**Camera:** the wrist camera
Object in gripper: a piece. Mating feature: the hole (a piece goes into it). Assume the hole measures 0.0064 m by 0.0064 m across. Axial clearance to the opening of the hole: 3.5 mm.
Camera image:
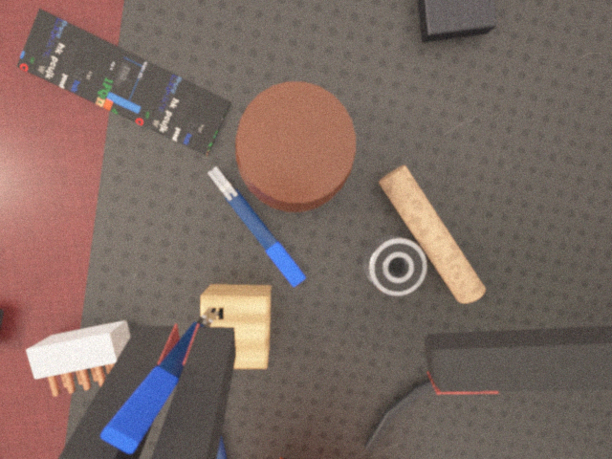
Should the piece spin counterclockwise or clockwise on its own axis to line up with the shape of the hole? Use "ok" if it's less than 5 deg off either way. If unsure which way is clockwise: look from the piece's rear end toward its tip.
Counterclockwise
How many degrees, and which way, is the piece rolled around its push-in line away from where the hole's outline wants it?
31° clockwise.
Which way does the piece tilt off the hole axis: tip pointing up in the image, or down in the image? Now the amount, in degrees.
Up, 2 deg
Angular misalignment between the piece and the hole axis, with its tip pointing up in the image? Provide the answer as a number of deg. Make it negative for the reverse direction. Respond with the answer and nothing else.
2
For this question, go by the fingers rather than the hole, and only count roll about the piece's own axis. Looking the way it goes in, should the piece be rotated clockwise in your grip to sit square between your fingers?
No
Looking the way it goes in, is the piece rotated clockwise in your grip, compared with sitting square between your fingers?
Yes
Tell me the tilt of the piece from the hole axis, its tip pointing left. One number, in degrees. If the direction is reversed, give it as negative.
-3
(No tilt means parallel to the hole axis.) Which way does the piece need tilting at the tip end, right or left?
Left
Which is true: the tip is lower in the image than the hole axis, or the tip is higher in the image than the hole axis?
Higher
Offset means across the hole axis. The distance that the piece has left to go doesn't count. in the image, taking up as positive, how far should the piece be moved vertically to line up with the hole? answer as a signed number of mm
-1.1 mm
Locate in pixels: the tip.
[211, 313]
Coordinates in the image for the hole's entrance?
[217, 313]
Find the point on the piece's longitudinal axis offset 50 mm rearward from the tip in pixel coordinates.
[166, 374]
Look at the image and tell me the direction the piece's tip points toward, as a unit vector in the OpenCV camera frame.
[-0.01, -0.13, 0.99]
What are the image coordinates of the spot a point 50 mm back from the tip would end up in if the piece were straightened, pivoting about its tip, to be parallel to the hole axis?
[174, 369]
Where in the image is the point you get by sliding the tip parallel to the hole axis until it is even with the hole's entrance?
[212, 311]
